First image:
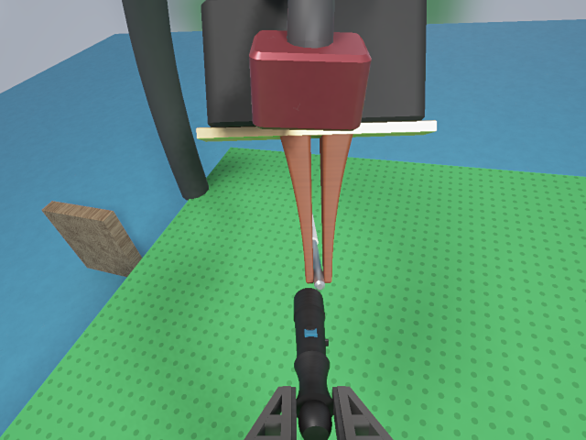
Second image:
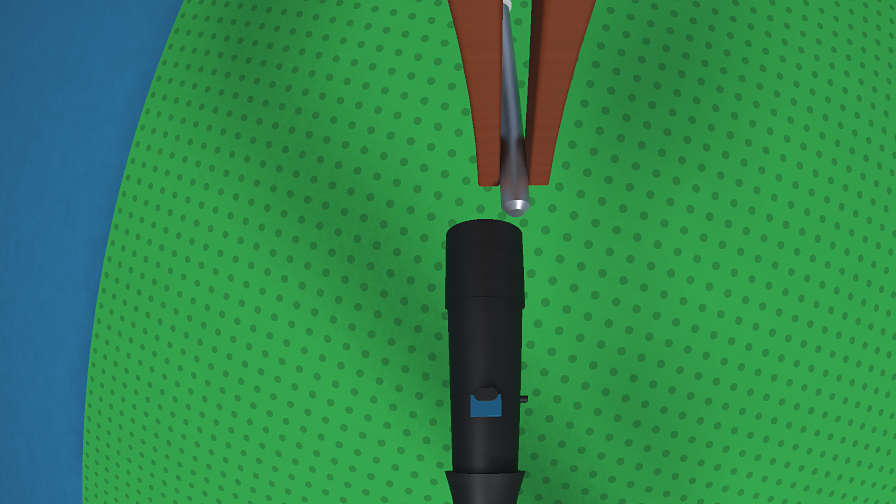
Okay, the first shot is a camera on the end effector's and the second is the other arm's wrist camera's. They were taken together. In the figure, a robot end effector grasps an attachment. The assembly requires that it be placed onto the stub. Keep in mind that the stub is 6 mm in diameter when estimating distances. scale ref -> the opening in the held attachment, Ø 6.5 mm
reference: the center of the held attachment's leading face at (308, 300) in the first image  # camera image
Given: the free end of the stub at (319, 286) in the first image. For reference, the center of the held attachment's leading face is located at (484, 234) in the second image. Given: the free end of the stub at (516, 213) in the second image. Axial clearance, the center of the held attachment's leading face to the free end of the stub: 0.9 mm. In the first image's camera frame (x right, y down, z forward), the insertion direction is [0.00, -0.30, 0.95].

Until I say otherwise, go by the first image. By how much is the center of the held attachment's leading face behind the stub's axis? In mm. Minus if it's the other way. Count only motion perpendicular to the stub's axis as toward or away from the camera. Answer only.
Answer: +6.8
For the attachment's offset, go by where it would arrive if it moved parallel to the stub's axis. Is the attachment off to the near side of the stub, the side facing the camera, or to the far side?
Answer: far
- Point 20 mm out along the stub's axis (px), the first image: (323, 306)
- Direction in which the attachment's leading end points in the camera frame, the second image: [0.01, -0.93, 0.36]
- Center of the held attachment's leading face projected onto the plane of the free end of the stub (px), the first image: (308, 299)
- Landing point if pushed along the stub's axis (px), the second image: (484, 230)
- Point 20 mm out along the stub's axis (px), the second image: (522, 307)
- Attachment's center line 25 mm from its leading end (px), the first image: (310, 329)
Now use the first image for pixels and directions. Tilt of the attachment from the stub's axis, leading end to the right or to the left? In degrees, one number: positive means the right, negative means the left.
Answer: +1
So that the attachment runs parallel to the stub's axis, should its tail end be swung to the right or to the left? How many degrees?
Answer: 1° right
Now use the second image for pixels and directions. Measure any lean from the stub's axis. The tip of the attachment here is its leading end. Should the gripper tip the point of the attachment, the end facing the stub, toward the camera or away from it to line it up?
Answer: Away from it
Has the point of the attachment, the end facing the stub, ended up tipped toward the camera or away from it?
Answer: Toward the camera
